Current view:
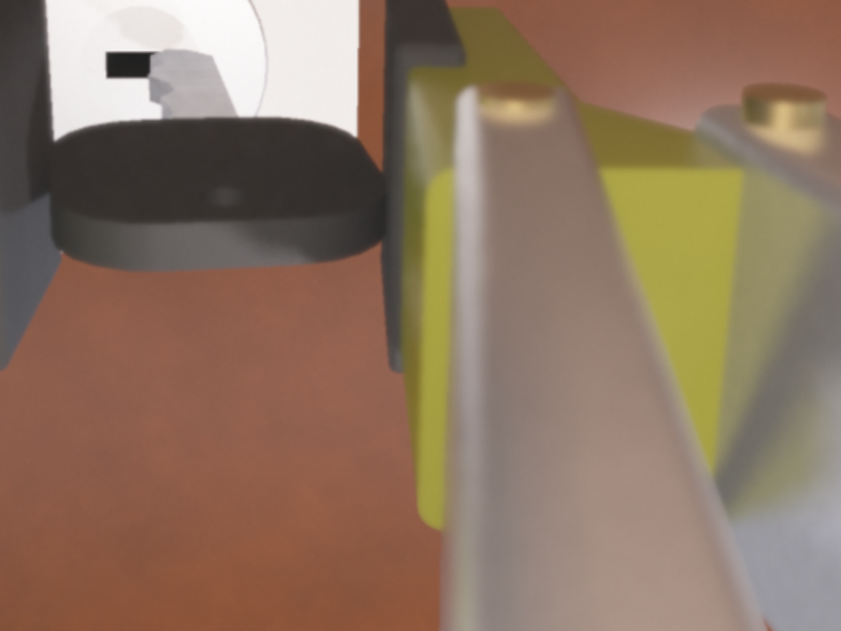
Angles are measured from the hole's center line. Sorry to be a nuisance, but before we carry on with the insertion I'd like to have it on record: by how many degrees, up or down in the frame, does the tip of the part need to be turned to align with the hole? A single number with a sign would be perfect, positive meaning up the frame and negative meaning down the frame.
-7.7°
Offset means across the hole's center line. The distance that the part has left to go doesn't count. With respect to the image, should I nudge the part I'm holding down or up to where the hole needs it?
down
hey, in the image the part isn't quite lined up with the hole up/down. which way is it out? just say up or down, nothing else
up
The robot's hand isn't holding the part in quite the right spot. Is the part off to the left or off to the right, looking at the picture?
It's off to the right.
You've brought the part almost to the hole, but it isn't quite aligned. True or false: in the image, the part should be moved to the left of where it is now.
True
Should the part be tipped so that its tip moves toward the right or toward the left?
Its tip should move toward the right.
